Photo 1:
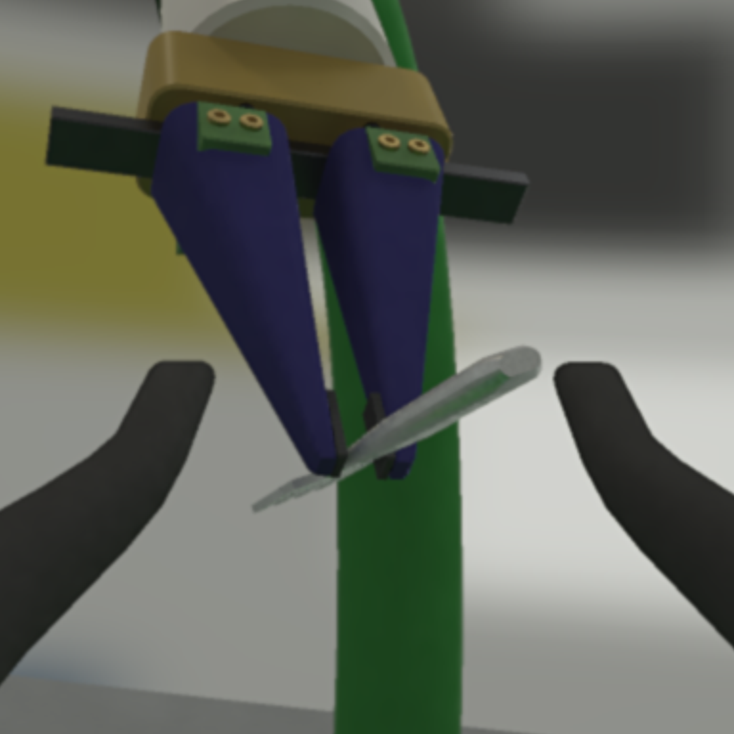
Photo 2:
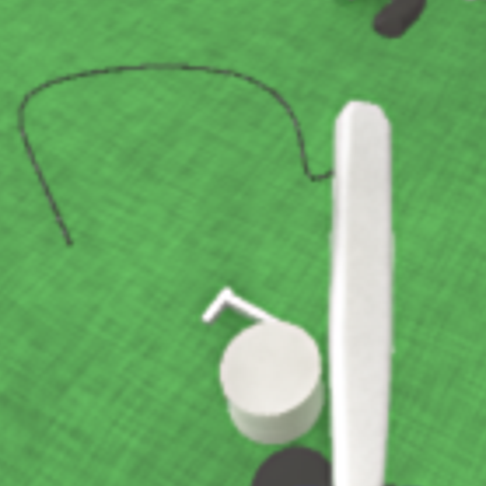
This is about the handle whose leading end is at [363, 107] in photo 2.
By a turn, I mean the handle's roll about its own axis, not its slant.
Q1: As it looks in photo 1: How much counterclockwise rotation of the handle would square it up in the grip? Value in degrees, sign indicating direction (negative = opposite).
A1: -21
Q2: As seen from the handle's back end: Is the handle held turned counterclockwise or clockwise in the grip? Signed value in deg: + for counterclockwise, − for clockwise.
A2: -21
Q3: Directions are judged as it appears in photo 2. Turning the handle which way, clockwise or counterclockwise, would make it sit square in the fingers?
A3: Counterclockwise
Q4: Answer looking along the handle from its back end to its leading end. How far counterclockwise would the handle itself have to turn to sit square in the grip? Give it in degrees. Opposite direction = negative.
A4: +21
